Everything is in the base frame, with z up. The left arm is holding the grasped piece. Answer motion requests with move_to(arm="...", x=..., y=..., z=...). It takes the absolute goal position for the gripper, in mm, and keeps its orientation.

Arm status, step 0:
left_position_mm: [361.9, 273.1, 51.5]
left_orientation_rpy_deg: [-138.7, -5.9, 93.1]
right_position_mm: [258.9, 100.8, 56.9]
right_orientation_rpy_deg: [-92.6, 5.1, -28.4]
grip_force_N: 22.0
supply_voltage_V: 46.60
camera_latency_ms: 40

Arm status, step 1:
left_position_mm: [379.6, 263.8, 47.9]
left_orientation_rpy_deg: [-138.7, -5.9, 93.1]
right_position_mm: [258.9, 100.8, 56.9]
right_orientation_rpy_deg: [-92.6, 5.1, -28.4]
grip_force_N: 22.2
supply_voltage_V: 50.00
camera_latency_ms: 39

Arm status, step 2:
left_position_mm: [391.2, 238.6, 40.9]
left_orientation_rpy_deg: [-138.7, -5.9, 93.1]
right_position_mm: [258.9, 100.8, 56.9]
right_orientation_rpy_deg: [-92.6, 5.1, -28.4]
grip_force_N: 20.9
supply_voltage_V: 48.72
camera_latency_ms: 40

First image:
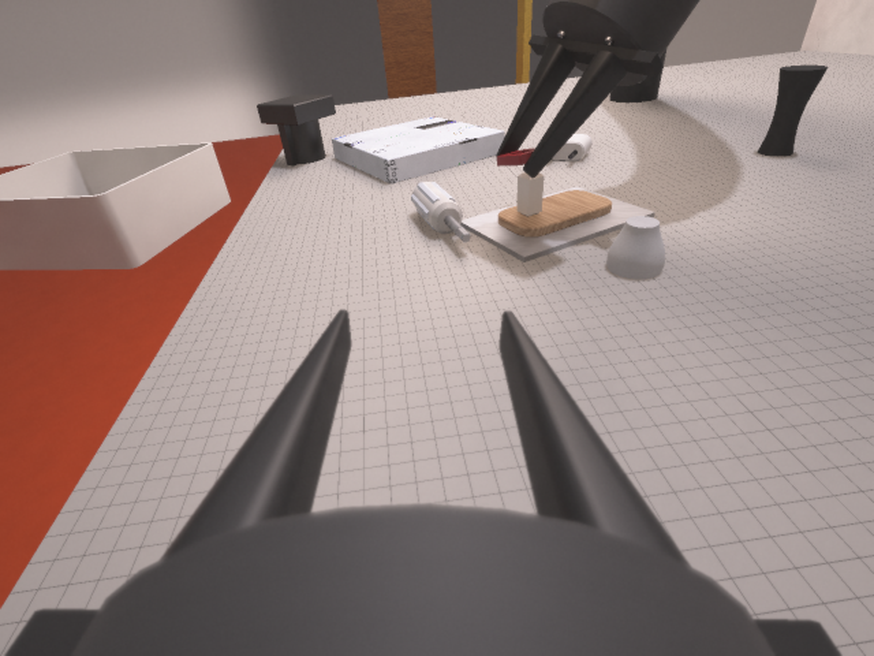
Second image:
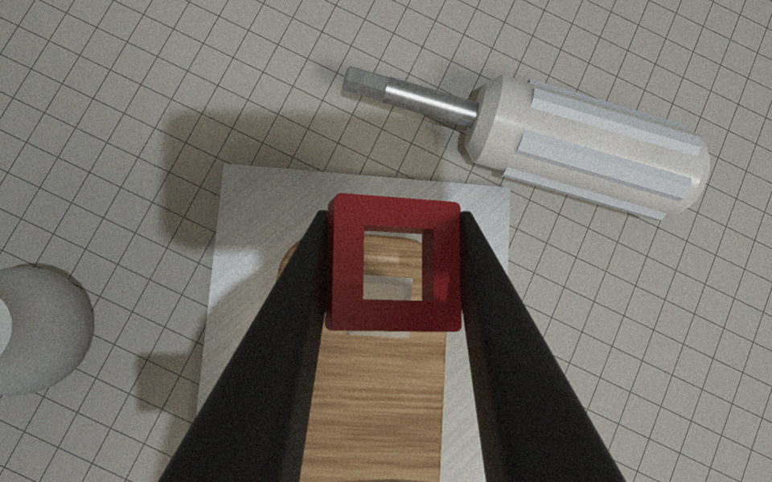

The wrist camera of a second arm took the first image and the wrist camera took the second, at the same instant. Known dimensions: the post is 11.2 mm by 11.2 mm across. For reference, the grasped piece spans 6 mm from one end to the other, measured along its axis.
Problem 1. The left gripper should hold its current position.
move_to(arm="left", x=391.2, y=238.6, z=40.9)
